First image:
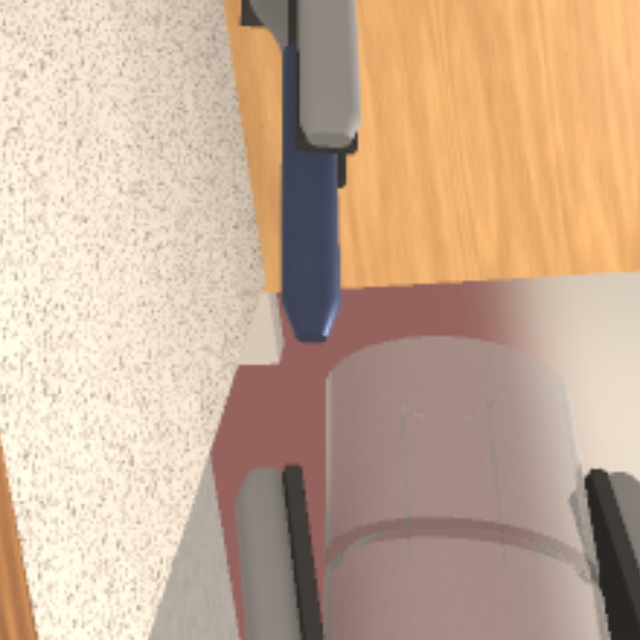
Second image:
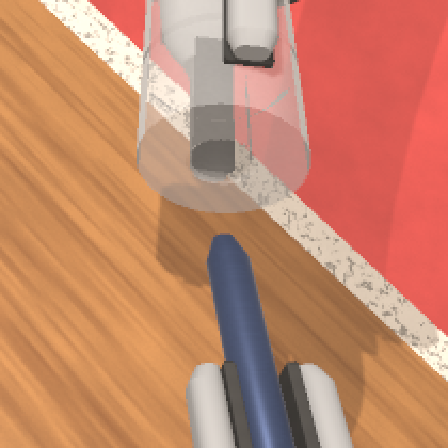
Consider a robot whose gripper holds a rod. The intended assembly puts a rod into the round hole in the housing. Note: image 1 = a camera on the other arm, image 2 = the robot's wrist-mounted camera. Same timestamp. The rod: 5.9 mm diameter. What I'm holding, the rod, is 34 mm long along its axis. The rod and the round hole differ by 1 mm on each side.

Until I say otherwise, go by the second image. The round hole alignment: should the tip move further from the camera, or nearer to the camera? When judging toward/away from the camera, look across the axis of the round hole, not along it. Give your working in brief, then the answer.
The second image: tip at (223, 239), round hole at (221, 162)
The first image: tip at (311, 338), round hole at (443, 396)
Let g be the gap along the axis, d the offset away from the second image's camera, and s the offset to the right in the second image
s ≈ 0.0 mm
In the second image it looks 10.7 mm out along the axis: 0.76 g + 0.65 d = 10.7
In the first image it looks -11.9 mm across the axis (right is positive): -0.9 d + 0.43 s = -11.9
Solving: g = 2.8 mm, d = 13.2 mm
Answer: Nearer

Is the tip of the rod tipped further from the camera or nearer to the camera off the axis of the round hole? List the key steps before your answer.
If it were straight, the rod would be seen about 55° from end-on
It's seen about 60° from end-on
Its tail end leans 60 - 55 = 5° further from the camera, so its tip points nearer to the camera
Answer: Nearer

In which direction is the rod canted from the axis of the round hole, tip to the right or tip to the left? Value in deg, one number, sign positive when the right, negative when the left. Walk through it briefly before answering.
Tip at (223, 239)
20 mm back along its center line: (253, 381)
If it were straight, that would be at (227, 375)
The difference has a component of 26.3 px to the right
At about 8.61 px/mm, that's 26.3 / 8.61 = 3.1 mm
Its tail end leans asin(3.1 / 20) = 9° that way, so its tip points to the left
Answer: -9

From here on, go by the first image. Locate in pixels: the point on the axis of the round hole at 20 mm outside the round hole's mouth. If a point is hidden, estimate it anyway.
(430, 227)

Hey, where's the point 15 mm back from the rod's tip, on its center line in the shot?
(309, 201)

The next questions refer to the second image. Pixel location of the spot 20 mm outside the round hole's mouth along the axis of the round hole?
(225, 296)

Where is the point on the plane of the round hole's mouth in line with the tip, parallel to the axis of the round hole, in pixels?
(222, 222)

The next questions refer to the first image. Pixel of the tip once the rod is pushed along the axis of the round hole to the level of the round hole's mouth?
(311, 365)

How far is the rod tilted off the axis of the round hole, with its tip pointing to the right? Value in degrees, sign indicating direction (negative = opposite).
1
